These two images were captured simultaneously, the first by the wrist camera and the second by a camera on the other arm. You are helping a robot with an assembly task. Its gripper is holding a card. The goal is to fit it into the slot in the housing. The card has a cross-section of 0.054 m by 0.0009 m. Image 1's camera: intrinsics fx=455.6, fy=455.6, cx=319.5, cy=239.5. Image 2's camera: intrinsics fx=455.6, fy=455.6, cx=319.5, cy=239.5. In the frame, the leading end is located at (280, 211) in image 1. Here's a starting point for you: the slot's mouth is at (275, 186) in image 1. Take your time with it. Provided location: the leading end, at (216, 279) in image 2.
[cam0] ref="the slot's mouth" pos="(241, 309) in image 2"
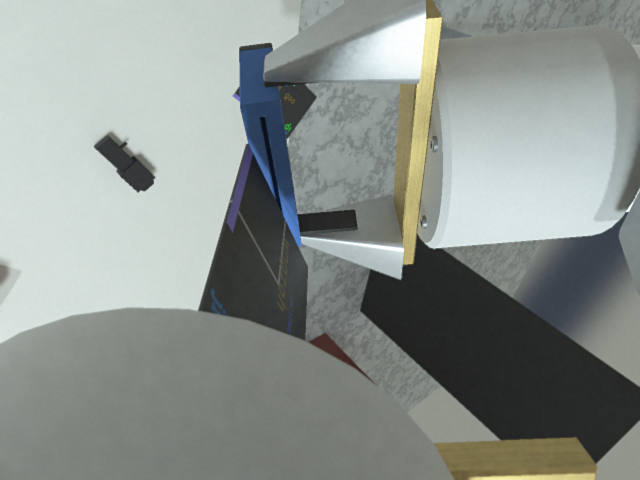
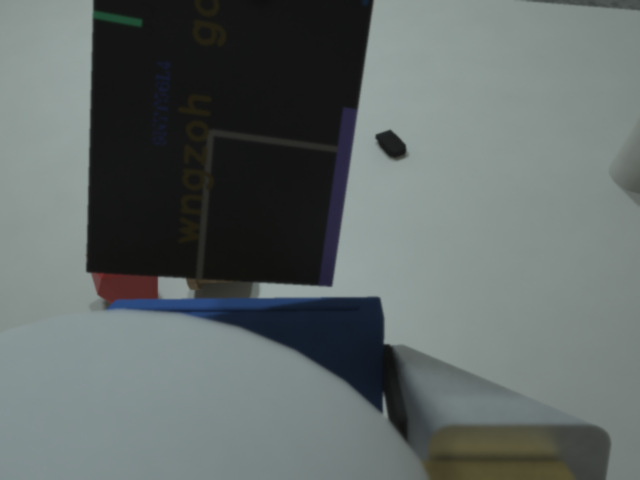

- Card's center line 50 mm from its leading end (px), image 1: (266, 322)
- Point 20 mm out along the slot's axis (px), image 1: (279, 227)
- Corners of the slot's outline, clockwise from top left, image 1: (260, 120), (265, 119), (287, 237), (283, 238)
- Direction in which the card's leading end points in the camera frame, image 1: [0.00, -0.62, 0.78]
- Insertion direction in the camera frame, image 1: [-0.13, -0.72, 0.68]
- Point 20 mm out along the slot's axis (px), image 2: (233, 226)
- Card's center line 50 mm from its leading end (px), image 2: (237, 45)
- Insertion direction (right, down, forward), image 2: [0.03, 0.95, 0.32]
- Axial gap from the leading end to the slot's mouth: 7.7 mm
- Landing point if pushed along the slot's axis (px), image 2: (220, 310)
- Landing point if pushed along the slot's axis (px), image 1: (278, 196)
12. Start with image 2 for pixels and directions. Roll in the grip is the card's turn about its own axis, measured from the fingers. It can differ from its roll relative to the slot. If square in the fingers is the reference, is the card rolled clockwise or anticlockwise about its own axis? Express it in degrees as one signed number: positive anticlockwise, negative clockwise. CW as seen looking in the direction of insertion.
14
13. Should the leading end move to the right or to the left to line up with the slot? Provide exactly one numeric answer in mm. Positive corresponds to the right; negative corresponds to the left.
4.9
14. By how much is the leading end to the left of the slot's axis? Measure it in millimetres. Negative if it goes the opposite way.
4.9
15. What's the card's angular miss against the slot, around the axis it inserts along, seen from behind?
14 degrees counterclockwise
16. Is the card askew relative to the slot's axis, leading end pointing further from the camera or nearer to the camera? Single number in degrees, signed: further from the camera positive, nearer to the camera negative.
-4
